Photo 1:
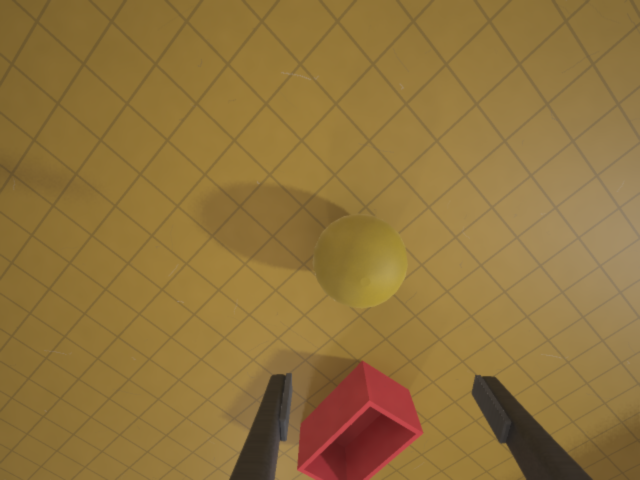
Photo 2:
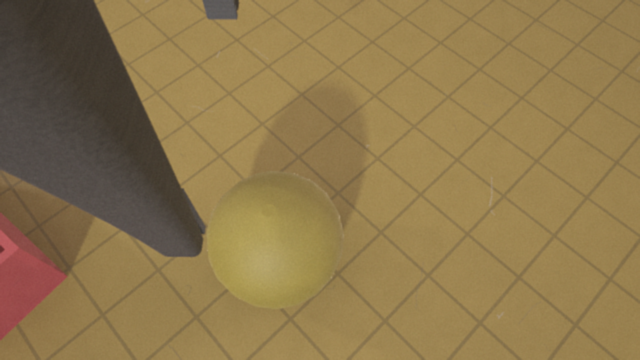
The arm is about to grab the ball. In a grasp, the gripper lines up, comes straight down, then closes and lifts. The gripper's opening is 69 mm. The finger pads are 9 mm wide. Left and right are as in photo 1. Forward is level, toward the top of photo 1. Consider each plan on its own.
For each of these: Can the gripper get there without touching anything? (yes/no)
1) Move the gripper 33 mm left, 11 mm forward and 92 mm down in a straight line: no
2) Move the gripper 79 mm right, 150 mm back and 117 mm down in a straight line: no
